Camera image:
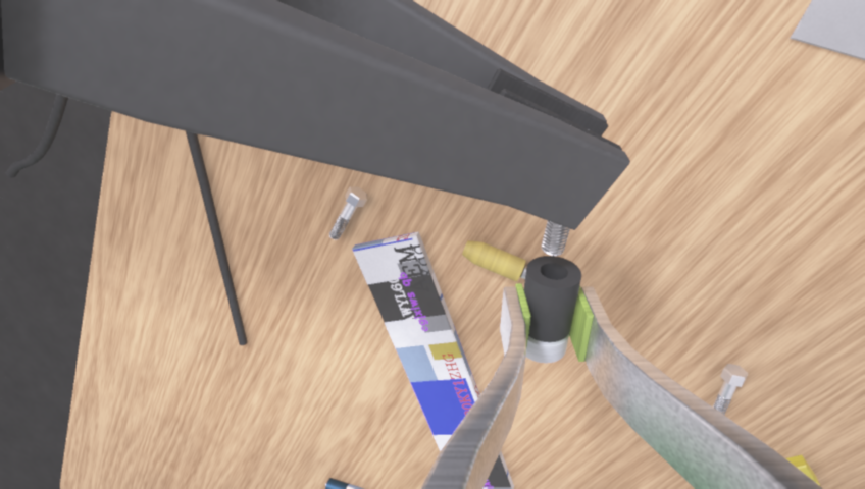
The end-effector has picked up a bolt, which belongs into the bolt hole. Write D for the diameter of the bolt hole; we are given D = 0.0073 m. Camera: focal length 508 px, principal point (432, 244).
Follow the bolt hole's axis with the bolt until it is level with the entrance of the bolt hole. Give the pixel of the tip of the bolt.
(548, 271)
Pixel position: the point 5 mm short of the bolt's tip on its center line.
(556, 233)
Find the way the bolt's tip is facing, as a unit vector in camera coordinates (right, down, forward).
[-0.06, 0.79, 0.61]
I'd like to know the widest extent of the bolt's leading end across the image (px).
23
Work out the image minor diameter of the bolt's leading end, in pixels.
13
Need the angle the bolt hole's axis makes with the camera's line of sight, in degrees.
54
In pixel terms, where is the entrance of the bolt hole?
(553, 271)
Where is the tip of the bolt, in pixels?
(552, 248)
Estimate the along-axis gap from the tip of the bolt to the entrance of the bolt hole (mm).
7
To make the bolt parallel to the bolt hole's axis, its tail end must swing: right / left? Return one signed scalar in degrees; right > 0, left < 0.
-4
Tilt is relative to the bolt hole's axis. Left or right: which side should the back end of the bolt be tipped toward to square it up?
Left
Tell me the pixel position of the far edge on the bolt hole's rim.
(555, 263)
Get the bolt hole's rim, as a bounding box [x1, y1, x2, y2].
[539, 263, 568, 279]
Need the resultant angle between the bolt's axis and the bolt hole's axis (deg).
5
